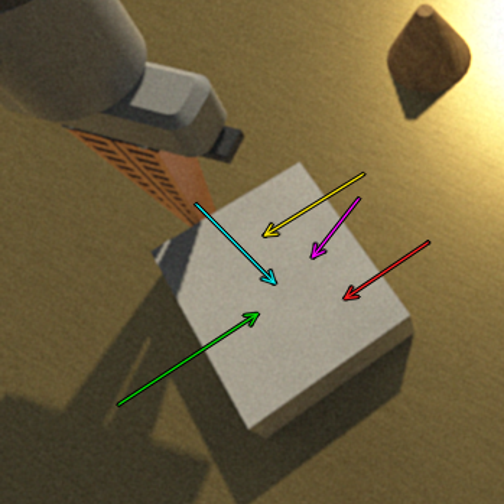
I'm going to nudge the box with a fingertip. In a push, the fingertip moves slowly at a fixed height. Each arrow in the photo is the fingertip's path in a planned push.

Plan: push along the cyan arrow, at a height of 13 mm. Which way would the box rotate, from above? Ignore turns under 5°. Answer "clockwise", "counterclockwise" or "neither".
neither
